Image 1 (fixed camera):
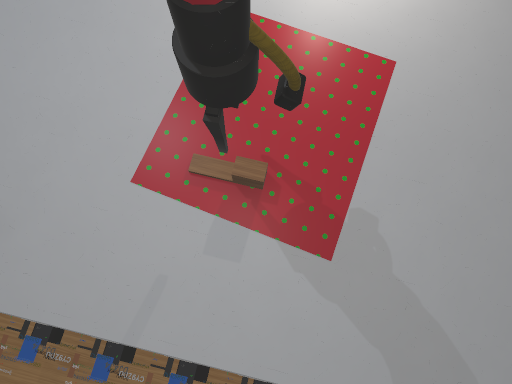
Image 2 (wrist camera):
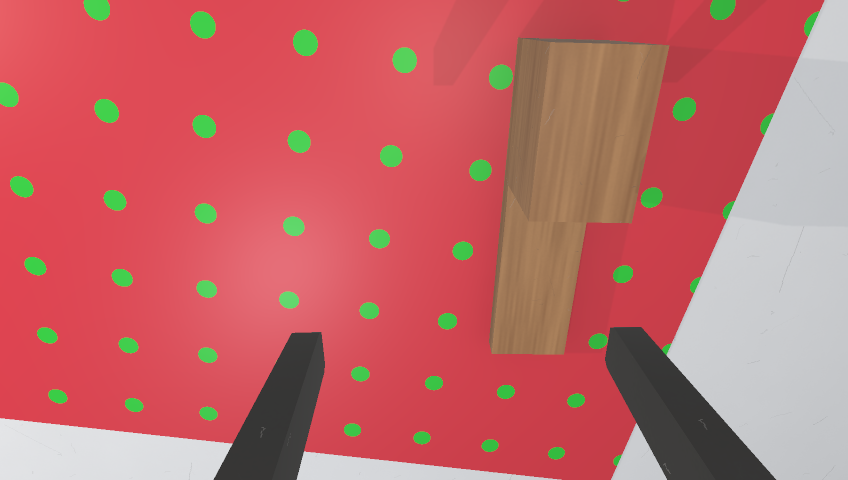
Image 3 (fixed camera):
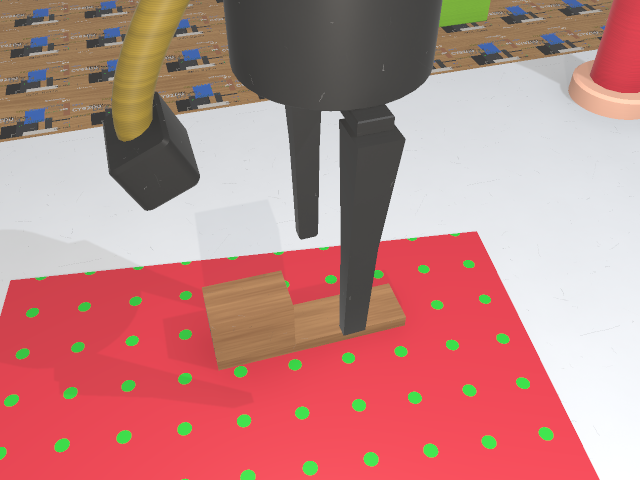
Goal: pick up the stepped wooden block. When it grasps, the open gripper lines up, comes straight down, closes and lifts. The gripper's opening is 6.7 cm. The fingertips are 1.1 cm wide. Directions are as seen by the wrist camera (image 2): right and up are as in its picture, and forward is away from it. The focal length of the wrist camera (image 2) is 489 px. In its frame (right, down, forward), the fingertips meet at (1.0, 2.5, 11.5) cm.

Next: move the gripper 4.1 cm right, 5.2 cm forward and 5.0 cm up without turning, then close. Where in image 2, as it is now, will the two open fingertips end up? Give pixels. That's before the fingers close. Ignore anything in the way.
(474, 168) and (669, 165)

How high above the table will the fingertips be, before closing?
2.3 cm

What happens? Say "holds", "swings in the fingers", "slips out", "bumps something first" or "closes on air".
holds
